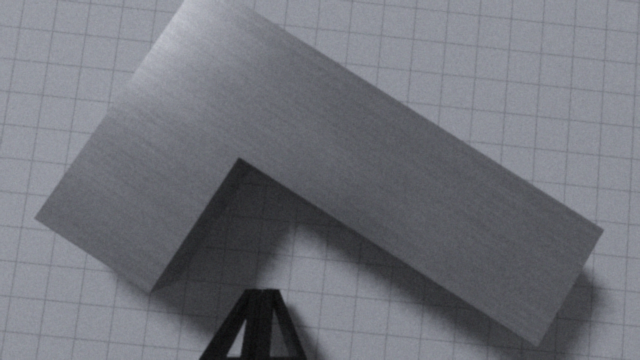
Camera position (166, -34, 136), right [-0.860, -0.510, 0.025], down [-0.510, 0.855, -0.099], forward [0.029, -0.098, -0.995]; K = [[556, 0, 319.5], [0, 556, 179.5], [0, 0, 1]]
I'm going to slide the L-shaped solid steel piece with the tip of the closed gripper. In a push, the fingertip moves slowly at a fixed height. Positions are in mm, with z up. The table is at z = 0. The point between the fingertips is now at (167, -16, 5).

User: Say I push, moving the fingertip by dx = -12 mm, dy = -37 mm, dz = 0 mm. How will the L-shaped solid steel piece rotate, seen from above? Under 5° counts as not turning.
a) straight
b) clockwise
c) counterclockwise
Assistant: c
